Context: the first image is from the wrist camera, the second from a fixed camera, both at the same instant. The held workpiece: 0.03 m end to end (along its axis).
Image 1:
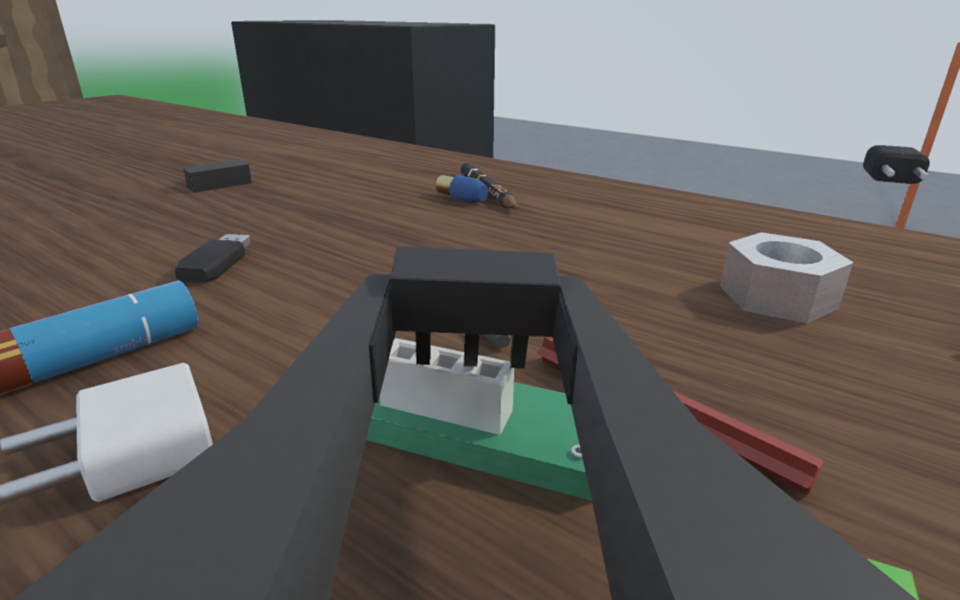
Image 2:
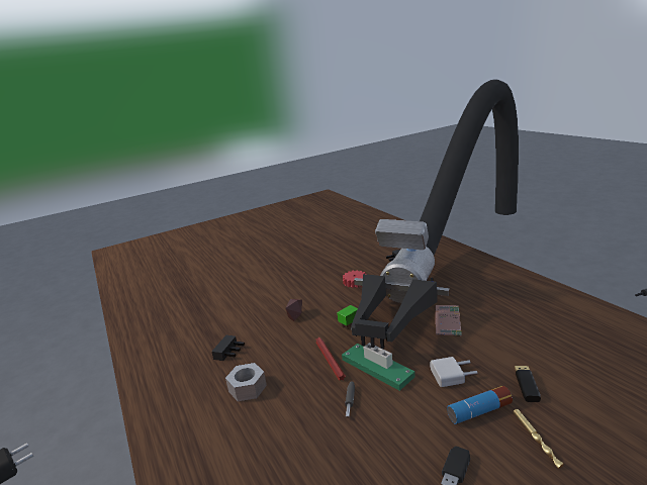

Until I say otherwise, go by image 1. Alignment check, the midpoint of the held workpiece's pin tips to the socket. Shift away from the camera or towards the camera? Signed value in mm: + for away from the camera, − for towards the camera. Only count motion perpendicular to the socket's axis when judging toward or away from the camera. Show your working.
Image 1: bottom at (470, 361), socket at (445, 359)
Image 2: bottom at (372, 346), socket at (377, 349)
Let g be the gap along the axis, d the offset away from image 1's camera, and s the offset to the right in image 1
s ≈ 6.6 mm
In image 1 it looks -0.8 mm out along the axis: 0.84 g + 0.54 d - 0.01 s = -0.8
In image 2 it looks 3.8 mm out along the axis: 0.8 g - 0.56 d + 0.2 s = 3.8
Solving: g = 1.0 mm, d = -3.0 mm
Answer: +3.0
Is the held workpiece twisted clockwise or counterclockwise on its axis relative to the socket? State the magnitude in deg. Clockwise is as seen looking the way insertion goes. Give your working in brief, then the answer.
Across its bottom, its midline runs from (416, 359) to (524, 363)
Matched to the socket, that would run from (421, 347) to (521, 376)
So it's rolled about 21° counterclockwise
Answer: counterclockwise, 21°
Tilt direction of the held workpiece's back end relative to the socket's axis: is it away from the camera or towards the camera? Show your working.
If it were straight, the held workpiece would be seen about 57° from end-on
It's seen about 46° from end-on
Its back end leans 57 - 46 = 11° towards the camera, so its bottom points away from the camera
Answer: towards
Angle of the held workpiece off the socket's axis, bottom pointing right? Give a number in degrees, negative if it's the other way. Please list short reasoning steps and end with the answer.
Bottom at (470, 361)
30 mm back along its center line: (475, 264)
If it were straight, that would be at (470, 253)
The difference has a component of 4.8 px right
At about 4.36 px/mm, that's 4.8 / 4.36 = 1.1 mm
Its back end leans asin(1.1 / 30) = 2° that way, so its bottom points left
Answer: -2
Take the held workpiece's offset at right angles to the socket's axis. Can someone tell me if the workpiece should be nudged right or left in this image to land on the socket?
It should be nudged left.
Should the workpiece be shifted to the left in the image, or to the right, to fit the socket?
It should be shifted to the left.
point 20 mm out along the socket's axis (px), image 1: (443, 290)
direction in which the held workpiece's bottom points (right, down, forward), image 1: [-0.05, 0.80, 0.59]
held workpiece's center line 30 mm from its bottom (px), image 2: (371, 323)
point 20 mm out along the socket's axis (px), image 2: (376, 335)
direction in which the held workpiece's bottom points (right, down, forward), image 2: [0.07, 0.97, 0.21]
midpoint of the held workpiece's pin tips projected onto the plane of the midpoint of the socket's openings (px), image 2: (372, 347)
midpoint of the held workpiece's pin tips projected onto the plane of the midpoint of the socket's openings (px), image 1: (470, 365)
